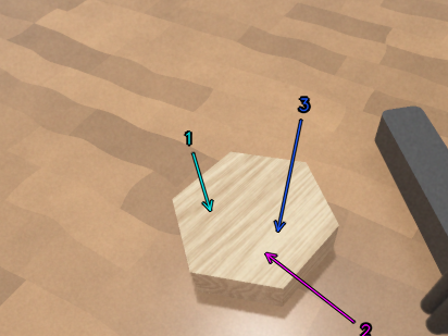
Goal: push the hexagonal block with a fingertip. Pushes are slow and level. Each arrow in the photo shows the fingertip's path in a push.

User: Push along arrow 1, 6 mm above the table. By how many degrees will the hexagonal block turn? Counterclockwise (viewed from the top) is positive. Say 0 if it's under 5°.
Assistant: 10

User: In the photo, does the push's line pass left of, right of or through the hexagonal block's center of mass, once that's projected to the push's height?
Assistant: Left of it

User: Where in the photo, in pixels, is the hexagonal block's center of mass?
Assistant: (254, 223)

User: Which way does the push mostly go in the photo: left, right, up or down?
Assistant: down

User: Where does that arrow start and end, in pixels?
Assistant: From (193, 153) to (210, 210)
